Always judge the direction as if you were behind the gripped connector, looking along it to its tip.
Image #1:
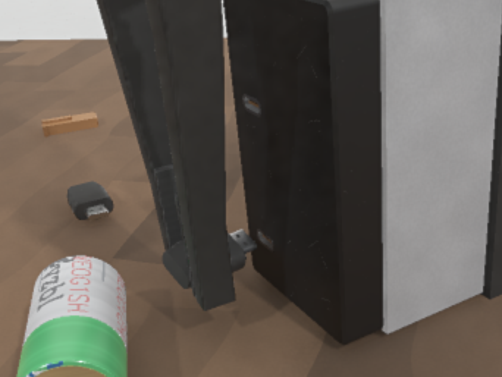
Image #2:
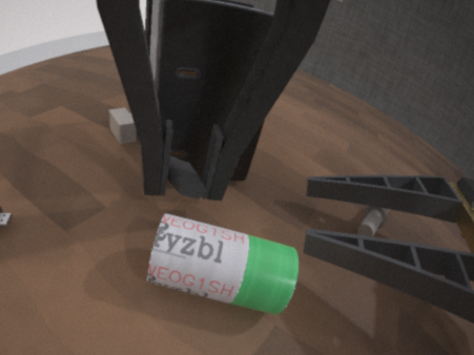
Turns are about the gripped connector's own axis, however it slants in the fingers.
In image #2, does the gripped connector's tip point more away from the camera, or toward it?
Away
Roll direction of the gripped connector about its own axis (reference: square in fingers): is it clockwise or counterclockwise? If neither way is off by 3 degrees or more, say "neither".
Clockwise
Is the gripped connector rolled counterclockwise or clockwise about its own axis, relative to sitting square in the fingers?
Clockwise
